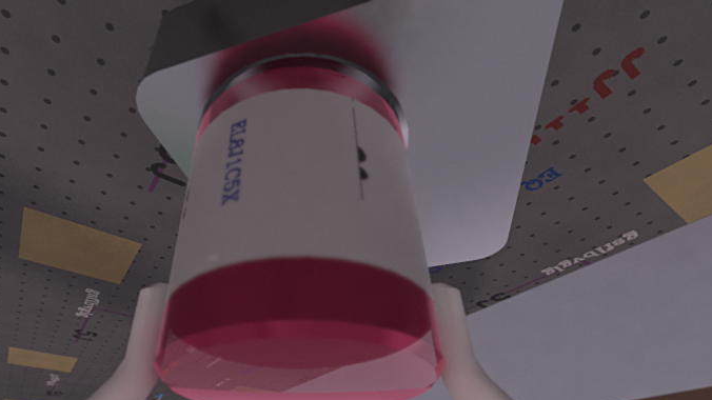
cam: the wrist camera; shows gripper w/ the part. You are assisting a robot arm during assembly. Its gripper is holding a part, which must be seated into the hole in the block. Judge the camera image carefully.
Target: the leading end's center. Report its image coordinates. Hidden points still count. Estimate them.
(300, 160)
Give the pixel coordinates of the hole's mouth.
(302, 155)
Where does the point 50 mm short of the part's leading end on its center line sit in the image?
(299, 310)
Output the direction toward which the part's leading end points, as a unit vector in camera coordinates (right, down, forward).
[0.00, -0.87, 0.50]
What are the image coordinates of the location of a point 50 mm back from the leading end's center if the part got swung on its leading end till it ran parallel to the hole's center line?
(300, 310)
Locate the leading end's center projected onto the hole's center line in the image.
(302, 172)
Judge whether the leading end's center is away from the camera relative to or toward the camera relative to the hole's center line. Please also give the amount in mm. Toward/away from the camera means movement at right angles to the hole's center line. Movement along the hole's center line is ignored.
Toward, 4.9 mm
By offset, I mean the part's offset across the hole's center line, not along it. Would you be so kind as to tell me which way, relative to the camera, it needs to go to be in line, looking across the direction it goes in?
Away from the camera
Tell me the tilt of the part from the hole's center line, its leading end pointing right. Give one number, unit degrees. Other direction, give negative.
0
